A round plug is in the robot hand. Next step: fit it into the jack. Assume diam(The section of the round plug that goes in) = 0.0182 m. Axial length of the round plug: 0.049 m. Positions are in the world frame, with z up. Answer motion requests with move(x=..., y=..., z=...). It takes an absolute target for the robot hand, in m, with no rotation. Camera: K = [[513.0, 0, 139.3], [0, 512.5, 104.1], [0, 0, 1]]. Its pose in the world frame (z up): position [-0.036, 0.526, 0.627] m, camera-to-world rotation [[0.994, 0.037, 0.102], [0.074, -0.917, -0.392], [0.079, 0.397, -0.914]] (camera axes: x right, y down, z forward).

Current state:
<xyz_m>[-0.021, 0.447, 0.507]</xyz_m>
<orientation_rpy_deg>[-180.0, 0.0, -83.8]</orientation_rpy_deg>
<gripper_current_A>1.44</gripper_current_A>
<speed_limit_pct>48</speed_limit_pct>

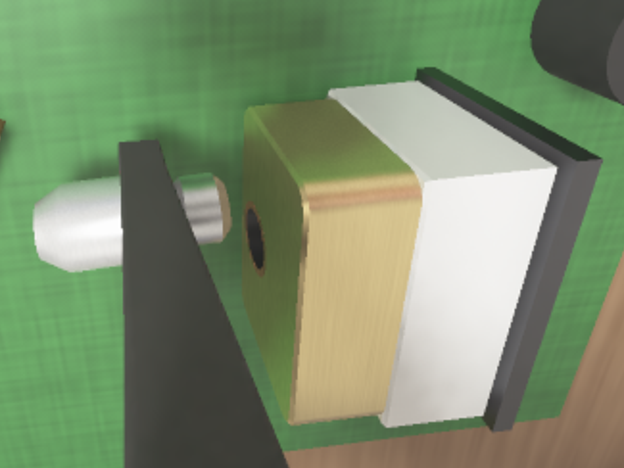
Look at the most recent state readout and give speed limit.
48%
